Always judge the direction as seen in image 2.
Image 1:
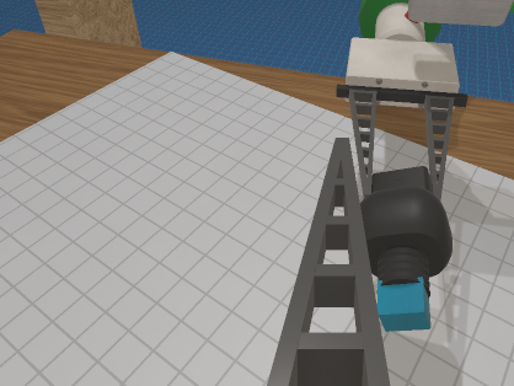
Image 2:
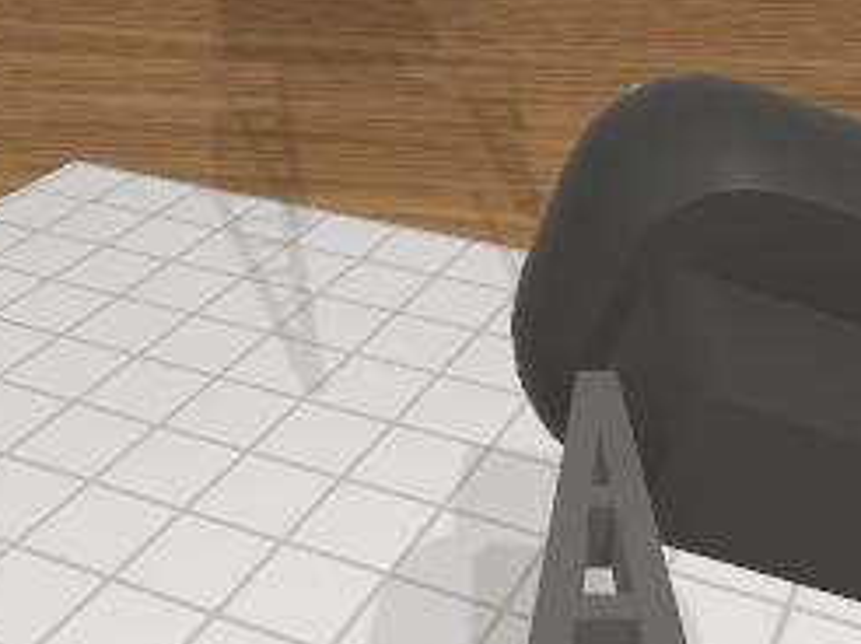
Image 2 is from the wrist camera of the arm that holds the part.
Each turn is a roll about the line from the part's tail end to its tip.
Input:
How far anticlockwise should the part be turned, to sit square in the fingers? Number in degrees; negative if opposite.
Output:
19
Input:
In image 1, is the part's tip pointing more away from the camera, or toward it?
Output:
Toward
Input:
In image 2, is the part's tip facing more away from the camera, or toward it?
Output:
Away
